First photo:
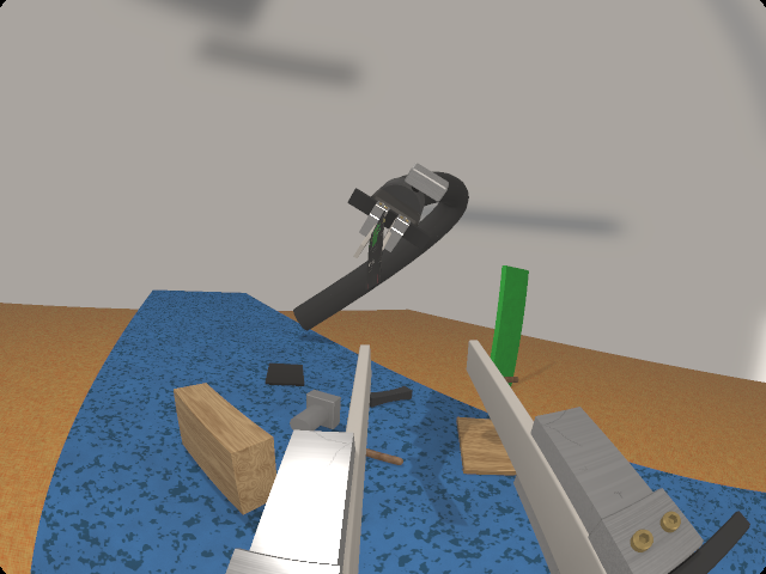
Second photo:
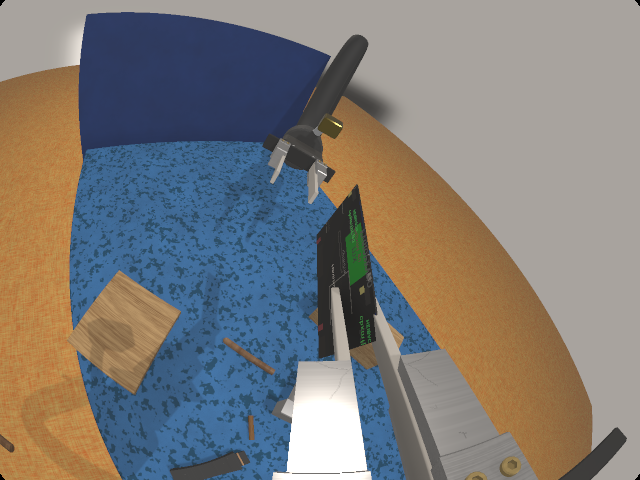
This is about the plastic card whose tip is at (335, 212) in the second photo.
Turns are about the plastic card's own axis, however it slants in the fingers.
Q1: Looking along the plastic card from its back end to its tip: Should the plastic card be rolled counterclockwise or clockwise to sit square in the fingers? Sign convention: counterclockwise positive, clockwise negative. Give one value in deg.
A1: +27
